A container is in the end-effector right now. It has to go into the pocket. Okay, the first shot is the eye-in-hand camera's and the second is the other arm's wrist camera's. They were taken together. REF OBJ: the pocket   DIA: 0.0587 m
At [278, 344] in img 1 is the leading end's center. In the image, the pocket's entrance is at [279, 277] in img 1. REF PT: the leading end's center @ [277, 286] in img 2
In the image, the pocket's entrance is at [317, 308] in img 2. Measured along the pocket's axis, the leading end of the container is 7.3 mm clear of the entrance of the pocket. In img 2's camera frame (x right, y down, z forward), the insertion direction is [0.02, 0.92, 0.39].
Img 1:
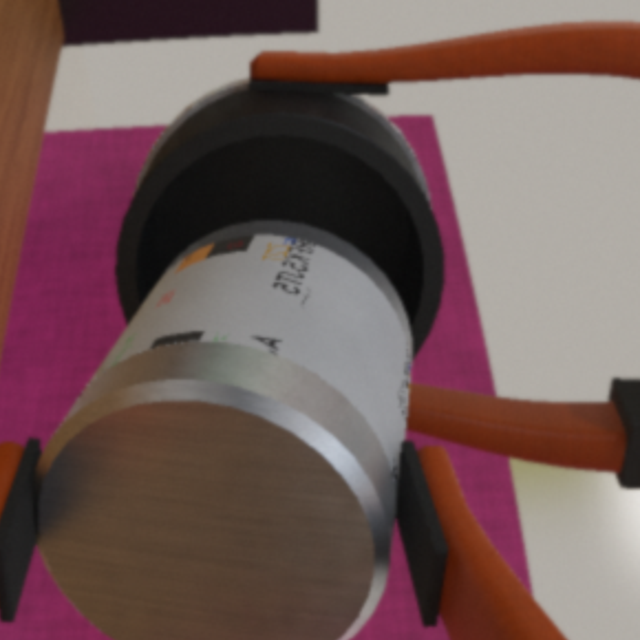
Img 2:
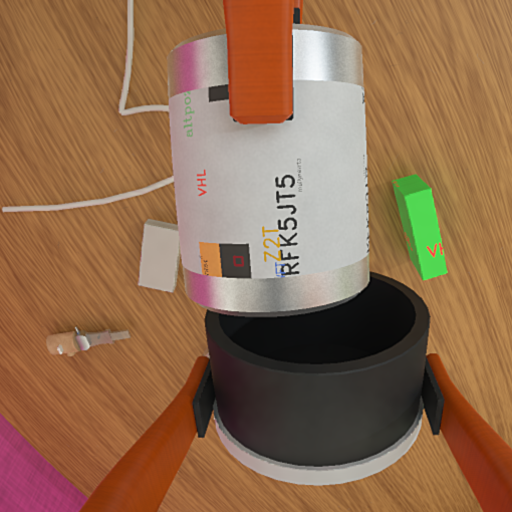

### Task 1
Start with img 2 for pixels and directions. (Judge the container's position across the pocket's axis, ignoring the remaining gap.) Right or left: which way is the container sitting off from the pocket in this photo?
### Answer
left

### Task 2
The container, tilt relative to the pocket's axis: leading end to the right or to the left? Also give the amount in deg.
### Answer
Right, 1 degree

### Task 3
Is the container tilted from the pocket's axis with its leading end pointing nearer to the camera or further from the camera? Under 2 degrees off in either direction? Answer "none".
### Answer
Nearer
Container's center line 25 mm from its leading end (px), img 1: [256, 404]
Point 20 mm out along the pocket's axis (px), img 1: [278, 315]
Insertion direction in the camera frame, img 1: [0.11, -0.36, 0.93]
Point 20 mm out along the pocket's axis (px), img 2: [316, 245]
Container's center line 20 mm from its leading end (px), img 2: [273, 218]
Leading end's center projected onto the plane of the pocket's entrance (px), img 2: [278, 308]
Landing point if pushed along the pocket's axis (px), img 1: [278, 329]
